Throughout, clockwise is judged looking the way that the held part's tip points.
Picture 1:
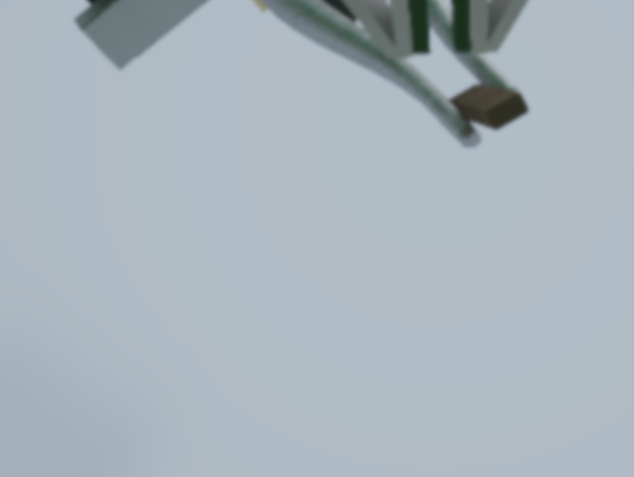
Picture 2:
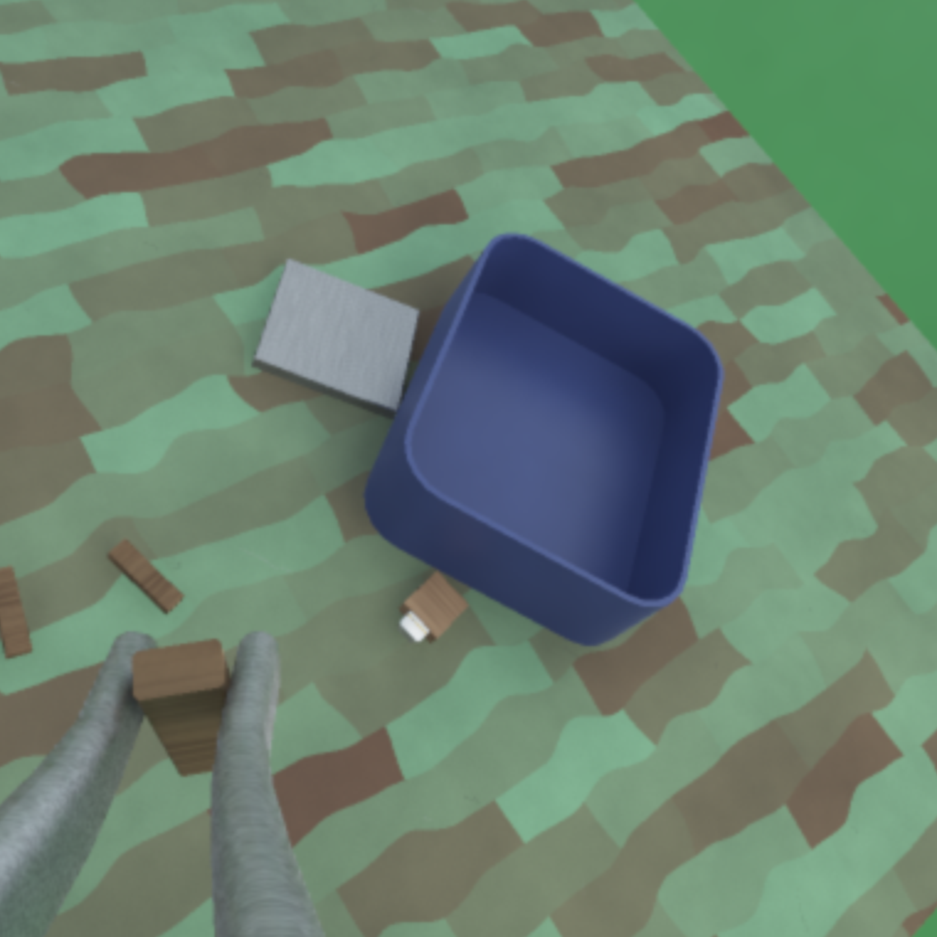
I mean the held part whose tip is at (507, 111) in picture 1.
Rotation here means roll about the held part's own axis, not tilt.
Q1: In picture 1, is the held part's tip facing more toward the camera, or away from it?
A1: toward

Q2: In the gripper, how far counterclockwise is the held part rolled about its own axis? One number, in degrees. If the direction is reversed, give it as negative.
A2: 10

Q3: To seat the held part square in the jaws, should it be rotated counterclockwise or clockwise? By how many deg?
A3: 10 degrees clockwise
